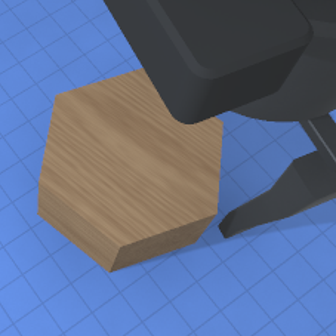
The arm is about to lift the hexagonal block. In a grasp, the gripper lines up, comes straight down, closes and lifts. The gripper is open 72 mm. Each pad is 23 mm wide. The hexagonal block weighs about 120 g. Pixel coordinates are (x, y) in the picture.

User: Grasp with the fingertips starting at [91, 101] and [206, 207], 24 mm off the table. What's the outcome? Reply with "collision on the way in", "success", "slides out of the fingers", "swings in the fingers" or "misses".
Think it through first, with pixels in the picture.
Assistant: Way in: a finger hits the hexagonal block at [77, 98].
Answer: collision on the way in
